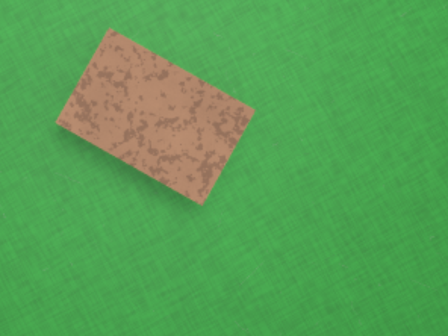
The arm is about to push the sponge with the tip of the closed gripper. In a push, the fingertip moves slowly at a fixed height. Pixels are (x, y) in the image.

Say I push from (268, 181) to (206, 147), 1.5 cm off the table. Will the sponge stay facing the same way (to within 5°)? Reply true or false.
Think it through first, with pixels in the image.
In the image, it goes mostly left.
The center of mass is at (154, 116).
The push's line passes through the center of mass.
Pushing left, through the center of mass, slides it with almost no turn.
Answer: true
